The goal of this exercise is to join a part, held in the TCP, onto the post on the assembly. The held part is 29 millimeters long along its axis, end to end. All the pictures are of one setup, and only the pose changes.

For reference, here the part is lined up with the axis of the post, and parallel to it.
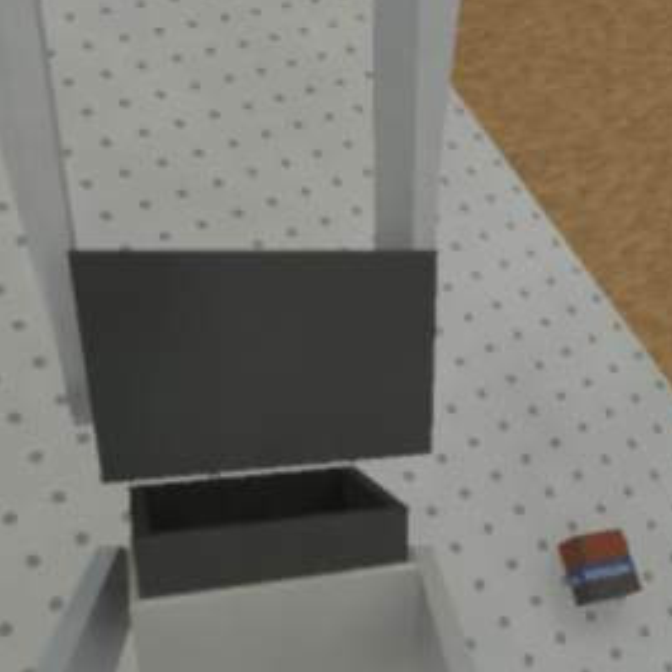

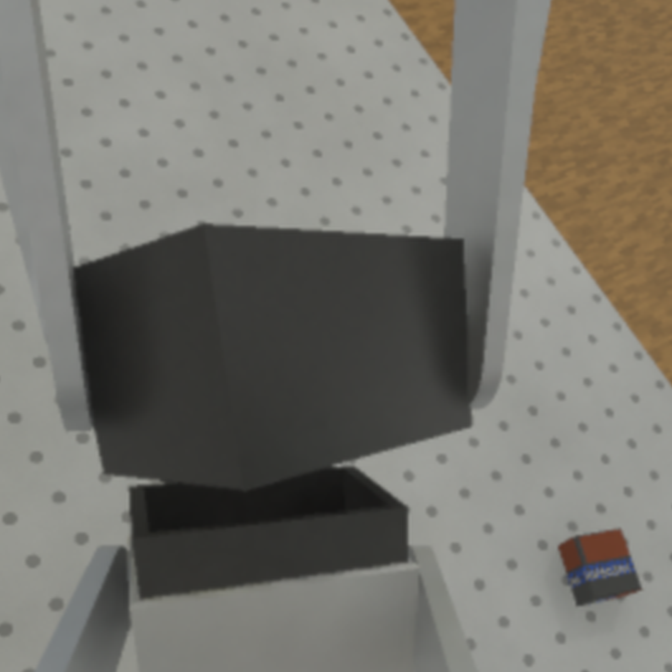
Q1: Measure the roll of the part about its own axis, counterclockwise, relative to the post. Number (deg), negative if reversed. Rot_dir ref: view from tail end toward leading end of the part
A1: +29
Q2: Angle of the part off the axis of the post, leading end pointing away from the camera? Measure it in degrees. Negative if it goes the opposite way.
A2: -5
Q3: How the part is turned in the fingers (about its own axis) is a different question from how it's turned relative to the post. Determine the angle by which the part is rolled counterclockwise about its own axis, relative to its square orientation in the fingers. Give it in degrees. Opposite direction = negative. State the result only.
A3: +29
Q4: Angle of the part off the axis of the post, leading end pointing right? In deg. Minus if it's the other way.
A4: +4
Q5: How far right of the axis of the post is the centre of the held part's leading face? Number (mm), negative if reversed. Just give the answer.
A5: +6.4

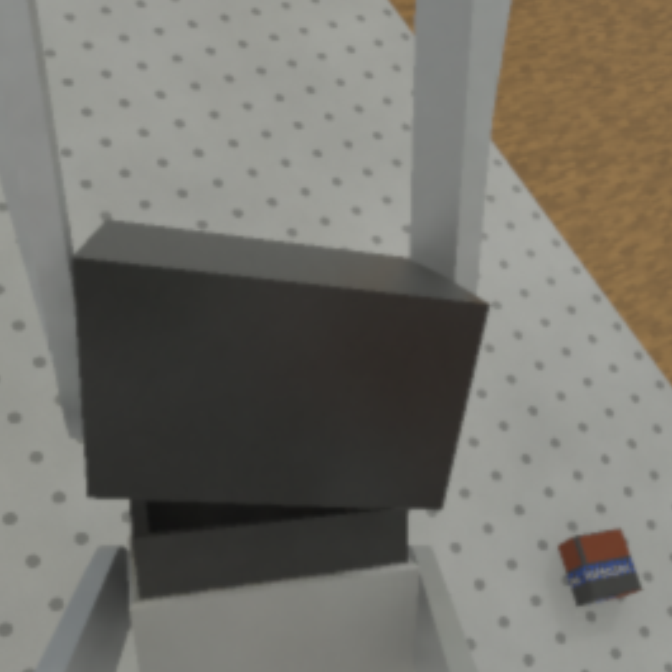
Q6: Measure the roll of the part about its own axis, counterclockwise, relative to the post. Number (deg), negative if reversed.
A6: -6
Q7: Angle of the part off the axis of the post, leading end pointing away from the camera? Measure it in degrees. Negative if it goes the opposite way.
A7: +10
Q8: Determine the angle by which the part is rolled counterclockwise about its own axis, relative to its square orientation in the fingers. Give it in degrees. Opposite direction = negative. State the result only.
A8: -7
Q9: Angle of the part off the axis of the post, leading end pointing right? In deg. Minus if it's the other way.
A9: -7
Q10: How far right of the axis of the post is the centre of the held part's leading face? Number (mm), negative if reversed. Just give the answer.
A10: +1.2
